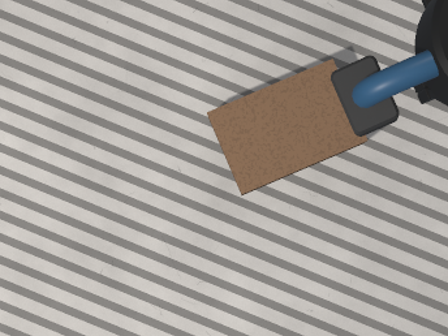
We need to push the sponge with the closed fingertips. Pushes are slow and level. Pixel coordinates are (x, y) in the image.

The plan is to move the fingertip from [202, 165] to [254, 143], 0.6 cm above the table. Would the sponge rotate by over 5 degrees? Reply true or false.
false
